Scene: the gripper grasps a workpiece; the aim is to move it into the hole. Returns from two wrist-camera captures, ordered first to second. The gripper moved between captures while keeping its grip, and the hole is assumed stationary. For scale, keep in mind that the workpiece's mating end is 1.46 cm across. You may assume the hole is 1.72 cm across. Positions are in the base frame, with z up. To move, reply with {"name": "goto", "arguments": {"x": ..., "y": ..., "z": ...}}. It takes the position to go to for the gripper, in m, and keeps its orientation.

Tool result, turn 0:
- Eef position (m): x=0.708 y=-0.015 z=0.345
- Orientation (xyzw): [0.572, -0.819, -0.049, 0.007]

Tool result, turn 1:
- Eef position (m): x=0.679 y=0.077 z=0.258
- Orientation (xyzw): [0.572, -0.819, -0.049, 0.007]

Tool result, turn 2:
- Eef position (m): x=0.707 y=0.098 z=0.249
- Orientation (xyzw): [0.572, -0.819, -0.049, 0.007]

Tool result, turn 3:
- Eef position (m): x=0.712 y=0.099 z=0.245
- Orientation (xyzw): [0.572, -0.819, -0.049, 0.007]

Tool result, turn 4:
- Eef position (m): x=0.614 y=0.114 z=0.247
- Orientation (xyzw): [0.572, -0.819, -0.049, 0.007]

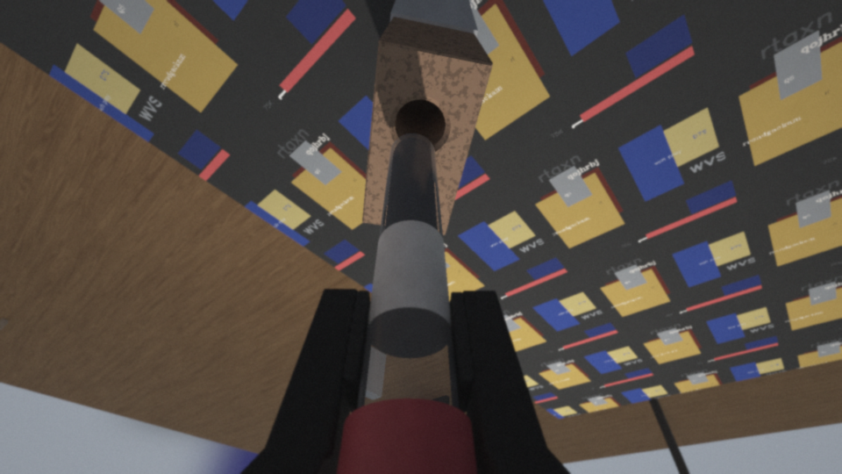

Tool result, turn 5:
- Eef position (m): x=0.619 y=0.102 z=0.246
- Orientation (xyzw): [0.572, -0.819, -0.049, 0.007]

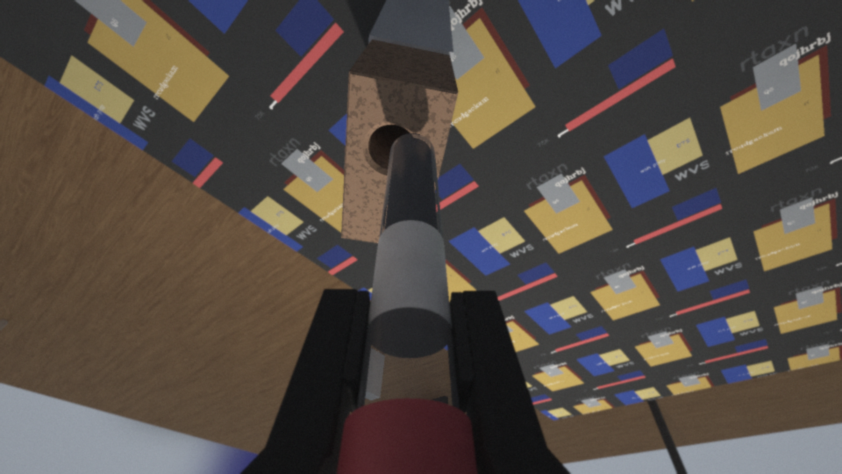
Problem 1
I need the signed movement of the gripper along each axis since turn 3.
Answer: x=-0.093 y=0.003 z=0.001
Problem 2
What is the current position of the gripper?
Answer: x=0.619 y=0.102 z=0.246
